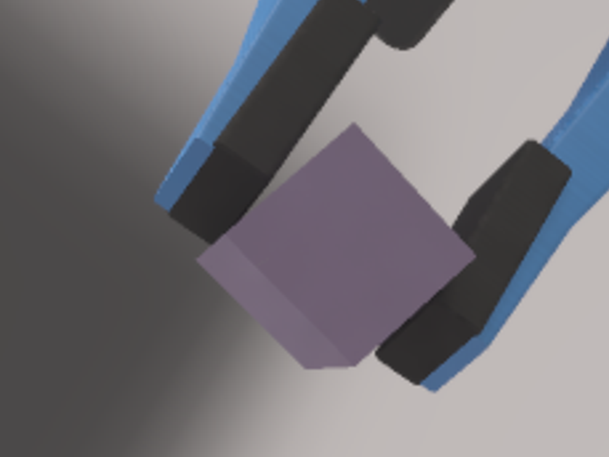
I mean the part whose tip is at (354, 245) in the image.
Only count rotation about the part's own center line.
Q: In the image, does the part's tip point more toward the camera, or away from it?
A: Toward
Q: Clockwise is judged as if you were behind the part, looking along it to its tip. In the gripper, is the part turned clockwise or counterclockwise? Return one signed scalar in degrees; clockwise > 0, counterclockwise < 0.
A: -11.9
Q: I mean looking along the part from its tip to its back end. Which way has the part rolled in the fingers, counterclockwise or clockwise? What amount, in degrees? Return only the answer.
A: 11.9 degrees clockwise
